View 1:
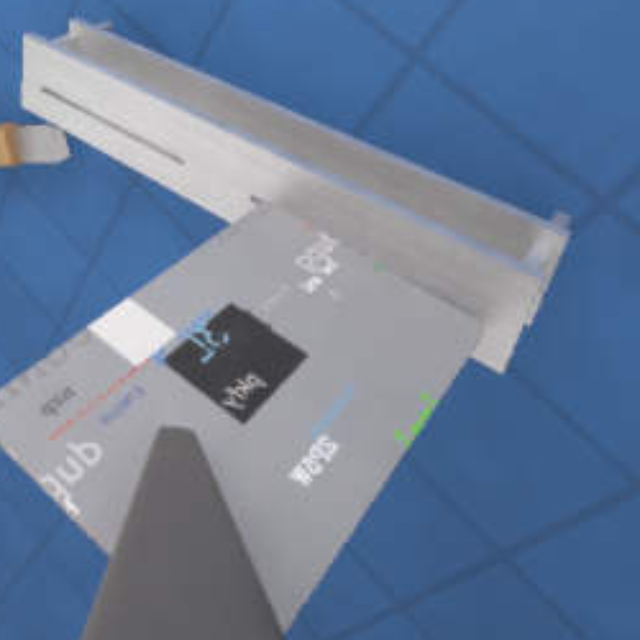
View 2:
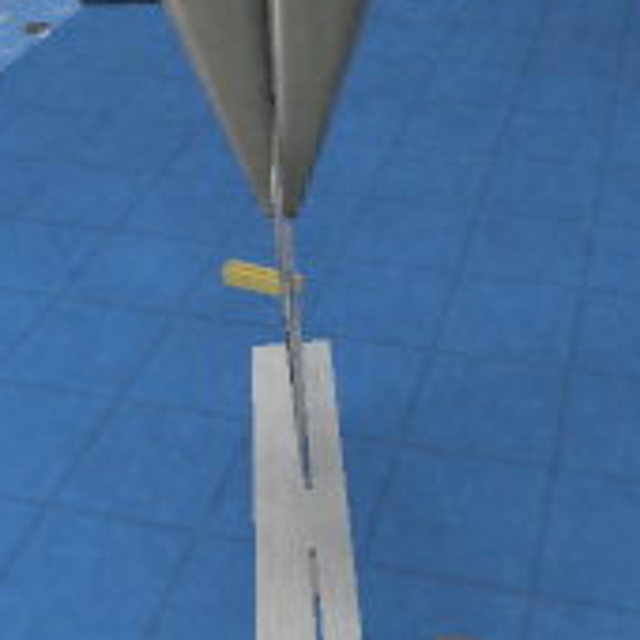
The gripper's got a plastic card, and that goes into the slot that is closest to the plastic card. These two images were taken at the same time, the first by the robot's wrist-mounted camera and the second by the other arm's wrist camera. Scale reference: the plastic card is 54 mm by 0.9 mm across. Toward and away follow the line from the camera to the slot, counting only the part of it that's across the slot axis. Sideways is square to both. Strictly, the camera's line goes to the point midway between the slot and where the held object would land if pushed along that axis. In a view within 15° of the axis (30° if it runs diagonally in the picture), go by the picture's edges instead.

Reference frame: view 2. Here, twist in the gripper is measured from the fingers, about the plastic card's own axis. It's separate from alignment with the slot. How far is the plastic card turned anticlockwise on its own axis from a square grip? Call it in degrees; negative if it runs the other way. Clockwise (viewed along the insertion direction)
0
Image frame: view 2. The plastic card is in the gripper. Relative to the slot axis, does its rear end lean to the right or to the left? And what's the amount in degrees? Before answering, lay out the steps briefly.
Tip at (302, 410)
50 mm back along its center line: (287, 269)
If it were straight, that would be at (287, 268)
The difference has a component of 0.0 px to the left
At about 3.87 px/mm, that's 0.0 / 3.87 = 0.0 mm
Its rear end leans asin(0.0 / 50) = 0° that way
=> 0°
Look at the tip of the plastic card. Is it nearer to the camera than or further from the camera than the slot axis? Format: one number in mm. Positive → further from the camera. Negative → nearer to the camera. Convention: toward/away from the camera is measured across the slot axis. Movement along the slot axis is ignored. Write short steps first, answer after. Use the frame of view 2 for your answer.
View 2: tip at (302, 410), slot at (303, 419)
View 1: tip at (366, 259), slot at (352, 251)
Let g be the gap along the axis, d the offset away from view 2's camera, and s the offset to the right in view 2
s ≈ -0.1 mm
In view 2 it looks 2.7 mm out along the axis: 0.73 g + 0.68 d = 2.7
In view 1 it looks -1.0 mm out along the axis: 0.64 g - 0.32 d + 0.7 s = -1.0
Solving: g = 0.3 mm, d = 3.6 mm
=> 3.6
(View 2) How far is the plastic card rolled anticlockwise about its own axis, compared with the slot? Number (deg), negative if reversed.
-2
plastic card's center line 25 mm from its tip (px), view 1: (309, 315)
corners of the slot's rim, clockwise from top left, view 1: (252, 195), (473, 310), (470, 317), (251, 201)
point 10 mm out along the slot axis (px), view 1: (330, 271)
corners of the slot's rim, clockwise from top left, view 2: (296, 361), (302, 360), (311, 487), (304, 488)
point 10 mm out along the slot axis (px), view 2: (300, 394)
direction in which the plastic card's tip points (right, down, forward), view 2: [0.02, 0.75, 0.67]
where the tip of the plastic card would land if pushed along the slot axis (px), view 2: (302, 411)
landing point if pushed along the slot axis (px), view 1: (367, 258)
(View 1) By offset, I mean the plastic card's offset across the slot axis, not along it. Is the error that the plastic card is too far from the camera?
No
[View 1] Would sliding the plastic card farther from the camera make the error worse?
No
